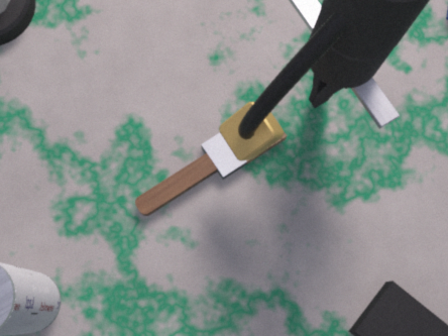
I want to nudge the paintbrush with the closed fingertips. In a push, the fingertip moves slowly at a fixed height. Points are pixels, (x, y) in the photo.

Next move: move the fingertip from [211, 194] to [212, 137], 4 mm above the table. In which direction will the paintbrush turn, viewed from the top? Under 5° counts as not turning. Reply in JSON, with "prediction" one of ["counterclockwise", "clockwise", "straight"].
{"prediction": "clockwise"}
